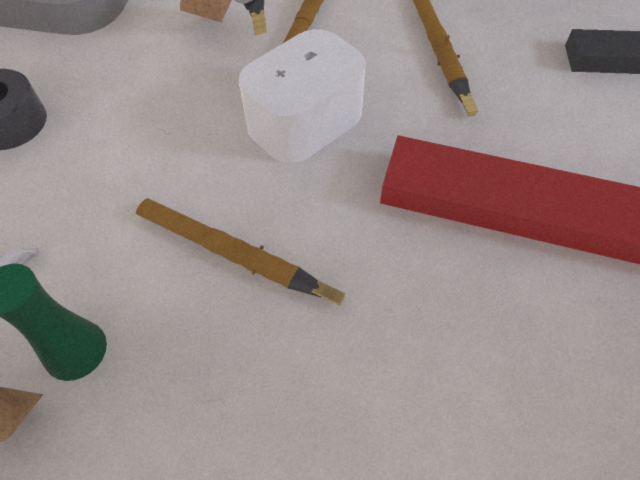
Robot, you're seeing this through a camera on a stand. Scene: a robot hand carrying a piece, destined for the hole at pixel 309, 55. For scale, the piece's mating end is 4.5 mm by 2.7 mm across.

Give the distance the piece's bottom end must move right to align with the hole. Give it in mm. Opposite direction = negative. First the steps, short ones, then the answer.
Lower end at [259, 31], hole at [309, 55]
Gap along the axis ≈ 10.6 mm
Pushed straight in, it lands at [262, 56]
Its miss has a component of 46.9 px left
Scale that way ≈ 2.79 px/mm
Offset = 46.9 / 2.79 = 16.8 mm
So: 16.8

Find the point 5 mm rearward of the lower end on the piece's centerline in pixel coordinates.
[258, 19]

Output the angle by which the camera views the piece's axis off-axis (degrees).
49°

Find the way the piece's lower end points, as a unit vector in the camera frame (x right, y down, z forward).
[0.03, 0.48, 0.88]

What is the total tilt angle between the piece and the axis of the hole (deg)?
4°
